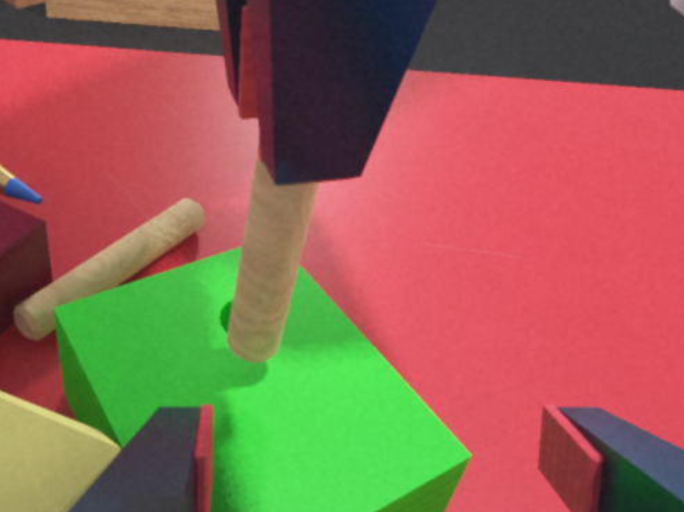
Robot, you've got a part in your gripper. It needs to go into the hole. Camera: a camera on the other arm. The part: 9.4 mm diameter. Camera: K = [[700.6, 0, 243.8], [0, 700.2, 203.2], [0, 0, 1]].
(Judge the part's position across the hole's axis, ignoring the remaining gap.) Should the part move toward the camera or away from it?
away

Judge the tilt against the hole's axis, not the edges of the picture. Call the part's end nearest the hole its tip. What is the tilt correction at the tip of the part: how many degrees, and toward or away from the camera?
3° toward the camera

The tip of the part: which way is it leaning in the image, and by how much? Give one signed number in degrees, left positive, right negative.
3°
